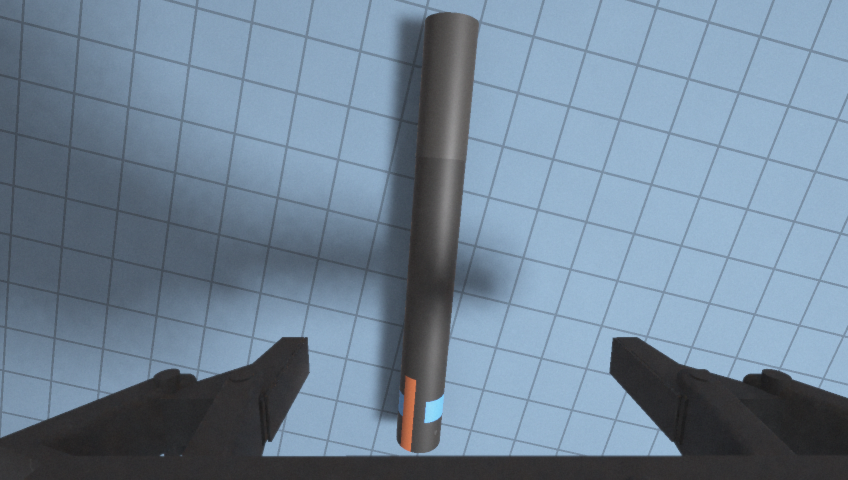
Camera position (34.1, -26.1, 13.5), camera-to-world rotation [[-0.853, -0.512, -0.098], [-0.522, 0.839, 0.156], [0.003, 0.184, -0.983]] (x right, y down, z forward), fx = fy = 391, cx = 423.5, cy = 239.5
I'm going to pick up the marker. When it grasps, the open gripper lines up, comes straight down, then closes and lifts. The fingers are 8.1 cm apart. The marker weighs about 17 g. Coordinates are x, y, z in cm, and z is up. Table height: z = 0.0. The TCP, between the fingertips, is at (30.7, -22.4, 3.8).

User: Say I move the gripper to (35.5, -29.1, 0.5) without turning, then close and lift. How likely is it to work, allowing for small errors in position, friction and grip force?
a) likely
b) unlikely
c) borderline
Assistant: a

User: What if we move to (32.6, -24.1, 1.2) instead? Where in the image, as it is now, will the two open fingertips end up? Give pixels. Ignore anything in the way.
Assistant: (302, 247) and (554, 247)

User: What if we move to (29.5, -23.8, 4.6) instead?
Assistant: (368, 348) and (697, 348)
